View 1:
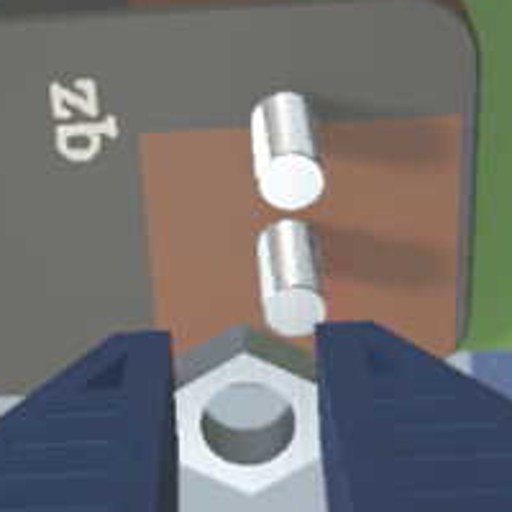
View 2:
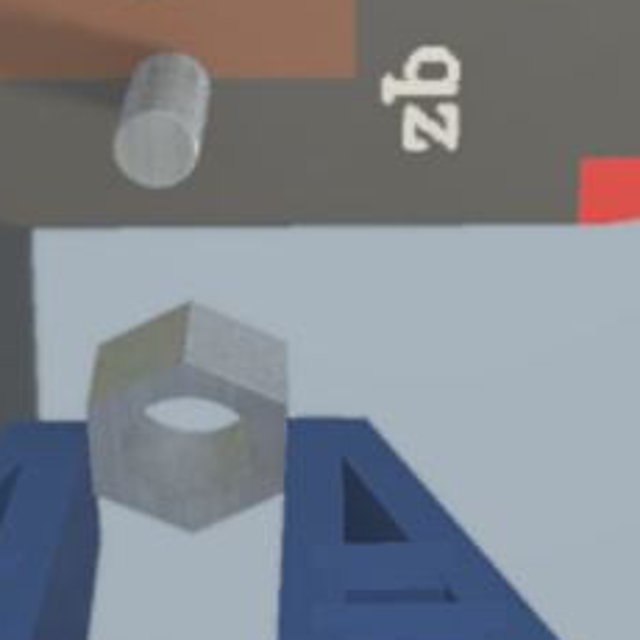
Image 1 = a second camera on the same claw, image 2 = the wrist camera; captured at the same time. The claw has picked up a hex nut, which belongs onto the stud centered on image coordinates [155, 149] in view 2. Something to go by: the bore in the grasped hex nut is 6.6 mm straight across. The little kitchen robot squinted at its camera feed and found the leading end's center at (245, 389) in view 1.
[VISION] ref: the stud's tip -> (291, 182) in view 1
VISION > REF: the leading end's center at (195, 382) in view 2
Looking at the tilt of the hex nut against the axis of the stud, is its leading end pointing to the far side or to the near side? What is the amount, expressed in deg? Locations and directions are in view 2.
Near side, 9°

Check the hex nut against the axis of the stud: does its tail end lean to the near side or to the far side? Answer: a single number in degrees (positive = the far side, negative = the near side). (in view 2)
9

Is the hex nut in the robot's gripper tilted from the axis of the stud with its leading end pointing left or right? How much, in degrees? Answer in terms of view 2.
Left, 2°

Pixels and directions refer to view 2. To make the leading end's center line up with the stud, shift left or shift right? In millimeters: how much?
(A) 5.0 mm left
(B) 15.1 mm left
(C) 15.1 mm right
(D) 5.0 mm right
A

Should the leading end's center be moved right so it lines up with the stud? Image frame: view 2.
No
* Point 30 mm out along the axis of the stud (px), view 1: (316, 389)
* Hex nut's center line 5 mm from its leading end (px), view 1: (247, 424)
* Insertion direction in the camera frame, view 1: [0.03, -0.53, 0.85]
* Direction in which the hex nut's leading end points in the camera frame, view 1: [0.04, -0.39, 0.92]
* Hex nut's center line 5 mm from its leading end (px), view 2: (188, 449)
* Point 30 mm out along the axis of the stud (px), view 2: (98, 377)
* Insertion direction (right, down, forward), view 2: [-0.05, -0.33, 0.94]
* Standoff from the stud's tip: 30.0 mm
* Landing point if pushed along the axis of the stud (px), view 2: (228, 154)
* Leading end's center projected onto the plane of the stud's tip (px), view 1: (234, 181)

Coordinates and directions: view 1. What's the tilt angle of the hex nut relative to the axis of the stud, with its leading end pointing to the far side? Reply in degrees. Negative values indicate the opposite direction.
9

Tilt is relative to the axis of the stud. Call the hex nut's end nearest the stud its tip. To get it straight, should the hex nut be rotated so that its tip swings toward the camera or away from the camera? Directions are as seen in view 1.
Toward the camera
